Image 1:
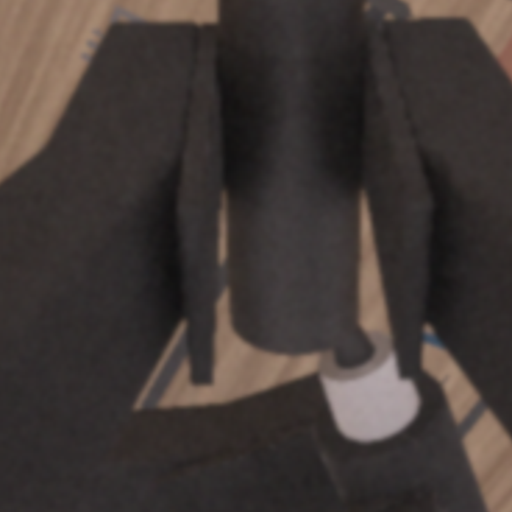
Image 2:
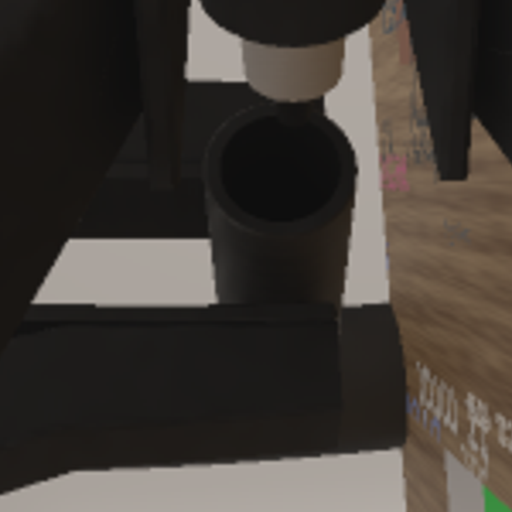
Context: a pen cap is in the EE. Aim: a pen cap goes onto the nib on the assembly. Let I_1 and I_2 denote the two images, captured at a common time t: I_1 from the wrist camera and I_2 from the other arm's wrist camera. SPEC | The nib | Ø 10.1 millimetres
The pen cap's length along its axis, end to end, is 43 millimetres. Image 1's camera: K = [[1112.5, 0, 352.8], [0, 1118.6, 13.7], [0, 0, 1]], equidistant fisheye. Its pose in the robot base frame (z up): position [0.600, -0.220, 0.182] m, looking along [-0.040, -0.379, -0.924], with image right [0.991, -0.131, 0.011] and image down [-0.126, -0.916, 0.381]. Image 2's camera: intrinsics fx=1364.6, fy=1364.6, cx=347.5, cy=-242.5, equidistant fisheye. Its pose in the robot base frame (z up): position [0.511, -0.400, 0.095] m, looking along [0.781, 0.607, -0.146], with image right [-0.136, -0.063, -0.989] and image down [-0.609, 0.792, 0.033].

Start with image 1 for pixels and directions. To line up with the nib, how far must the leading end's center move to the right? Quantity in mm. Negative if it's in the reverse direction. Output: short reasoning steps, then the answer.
Leading end at (294, 318), nib at (338, 315)
Gap along the axis ≈ 2.3 mm
Pushed straight on, it lands at (301, 334)
Its miss has a component of 42.0 px to the left
Scale that way ≈ 8.92 px/mm
Offset = 42.0 / 8.92 = 4.7 mm
Answer: 4.7
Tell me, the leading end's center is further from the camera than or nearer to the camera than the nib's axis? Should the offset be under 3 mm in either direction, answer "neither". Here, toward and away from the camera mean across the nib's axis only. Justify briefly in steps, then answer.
Image 1: leading end at (294, 318), nib at (338, 315)
Image 2: leading end at (280, 167), nib at (294, 116)
Let g be the gap along the axis, d the offset away from image 1's camera, and s the offset to the right in image 1
s ≈ -4.7 mm
In image 1 it looks 1.5 mm out along the axis: 0.83 g + 0.56 d + 0.01 s = 1.5
In image 2 it looks -1.3 mm across the axis (right is positive): 0.99 d + 0.15 s = -1.3
Solving: g = 2.3 mm, d = -0.6 mm
Answer: neither
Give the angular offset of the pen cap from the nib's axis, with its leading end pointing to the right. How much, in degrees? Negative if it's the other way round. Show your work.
Leading end at (294, 318)
30 mm back along its center line: (292, 67)
If it were straight, that would be at (196, 82)
The difference has a component of 93.9 px to the right
At about 10.11 px/mm, that's 93.9 / 10.11 = 9.3 mm
Its tail end leans asin(9.3 / 30) = 18° that way, so its leading end points to the left
Answer: -18
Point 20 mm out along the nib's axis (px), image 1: (280, 166)
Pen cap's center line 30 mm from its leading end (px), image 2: (279, 285)
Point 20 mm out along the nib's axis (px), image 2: (295, 255)
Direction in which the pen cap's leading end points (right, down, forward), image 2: [0.04, -0.69, -0.72]
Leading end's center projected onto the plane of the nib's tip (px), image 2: (279, 149)
